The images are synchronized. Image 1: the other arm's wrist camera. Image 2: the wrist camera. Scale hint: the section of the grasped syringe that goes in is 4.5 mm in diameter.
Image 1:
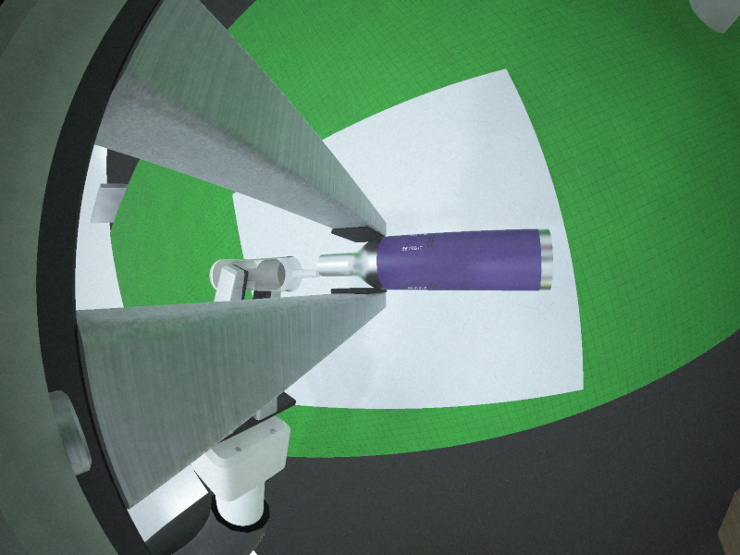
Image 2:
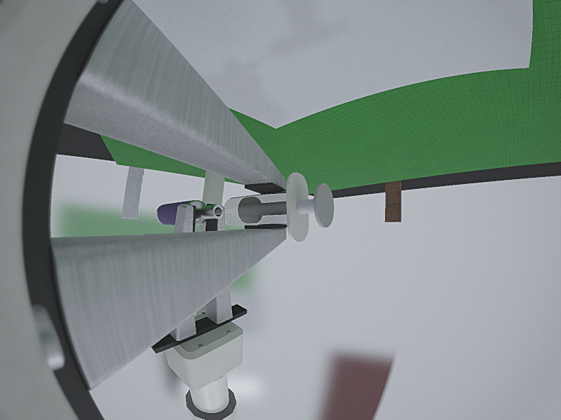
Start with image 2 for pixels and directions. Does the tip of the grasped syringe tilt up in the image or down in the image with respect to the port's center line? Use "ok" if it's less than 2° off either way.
ok
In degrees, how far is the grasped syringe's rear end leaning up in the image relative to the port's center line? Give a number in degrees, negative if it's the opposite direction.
1.0
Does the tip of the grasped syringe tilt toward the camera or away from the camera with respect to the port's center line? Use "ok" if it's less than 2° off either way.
ok
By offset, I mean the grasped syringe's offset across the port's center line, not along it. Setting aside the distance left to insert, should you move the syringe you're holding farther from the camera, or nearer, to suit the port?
Farther
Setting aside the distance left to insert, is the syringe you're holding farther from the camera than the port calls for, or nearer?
Nearer
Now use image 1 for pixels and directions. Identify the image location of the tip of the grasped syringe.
(318, 273)
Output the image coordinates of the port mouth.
(323, 265)
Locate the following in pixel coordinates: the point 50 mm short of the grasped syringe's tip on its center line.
(252, 274)
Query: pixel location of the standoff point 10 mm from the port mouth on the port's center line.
(307, 266)
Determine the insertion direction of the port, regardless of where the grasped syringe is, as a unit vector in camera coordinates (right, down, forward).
[0.89, 0.00, -0.46]
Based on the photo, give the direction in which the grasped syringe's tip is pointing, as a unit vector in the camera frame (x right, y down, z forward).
[0.88, 0.01, -0.47]
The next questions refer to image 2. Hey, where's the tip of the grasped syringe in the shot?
(216, 212)
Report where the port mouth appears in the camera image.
(218, 211)
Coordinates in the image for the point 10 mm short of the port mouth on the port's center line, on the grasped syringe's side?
(226, 211)
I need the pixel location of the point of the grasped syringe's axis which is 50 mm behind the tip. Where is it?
(271, 208)
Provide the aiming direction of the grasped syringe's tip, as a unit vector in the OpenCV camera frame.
[-0.83, 0.04, 0.56]
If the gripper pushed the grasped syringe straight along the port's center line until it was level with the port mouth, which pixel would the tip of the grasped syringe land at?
(214, 212)
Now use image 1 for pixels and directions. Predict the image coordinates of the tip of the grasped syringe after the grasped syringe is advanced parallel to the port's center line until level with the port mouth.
(323, 273)
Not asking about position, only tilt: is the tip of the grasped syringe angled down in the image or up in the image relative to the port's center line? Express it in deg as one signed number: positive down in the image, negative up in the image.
0.3
